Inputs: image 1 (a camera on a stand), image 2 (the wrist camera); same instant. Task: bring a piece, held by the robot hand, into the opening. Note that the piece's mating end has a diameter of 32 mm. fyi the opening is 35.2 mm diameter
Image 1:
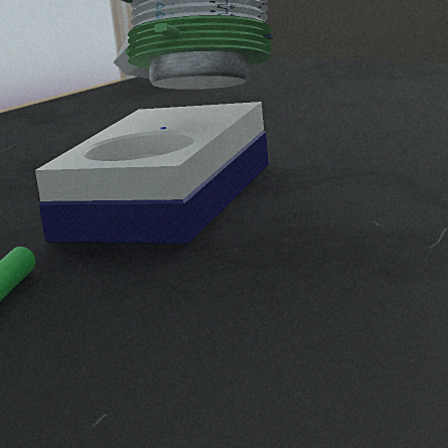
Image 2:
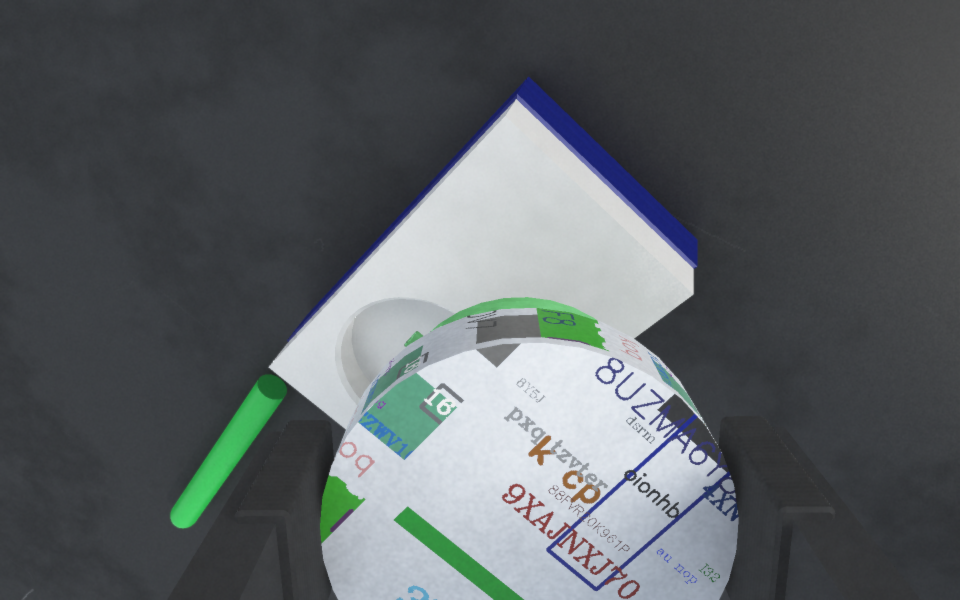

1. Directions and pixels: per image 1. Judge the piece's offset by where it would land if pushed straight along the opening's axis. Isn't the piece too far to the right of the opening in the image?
Yes
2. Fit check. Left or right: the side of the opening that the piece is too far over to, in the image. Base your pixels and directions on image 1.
Right
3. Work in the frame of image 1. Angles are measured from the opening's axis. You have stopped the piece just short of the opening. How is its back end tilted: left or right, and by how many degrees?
Right, 7°
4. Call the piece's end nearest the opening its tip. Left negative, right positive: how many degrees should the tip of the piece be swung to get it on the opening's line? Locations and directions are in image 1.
7°
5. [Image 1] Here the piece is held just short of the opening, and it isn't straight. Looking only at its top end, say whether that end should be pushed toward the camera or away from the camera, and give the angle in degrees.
Toward the camera, 17°
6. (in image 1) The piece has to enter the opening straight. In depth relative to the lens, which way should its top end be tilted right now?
Toward the lens
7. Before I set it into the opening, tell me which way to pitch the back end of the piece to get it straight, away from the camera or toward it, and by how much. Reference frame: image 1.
Toward the camera by 17°
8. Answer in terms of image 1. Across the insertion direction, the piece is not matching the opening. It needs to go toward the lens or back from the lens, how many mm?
Toward the lens, 14.7 mm.
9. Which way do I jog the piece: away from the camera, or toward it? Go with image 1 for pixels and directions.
toward
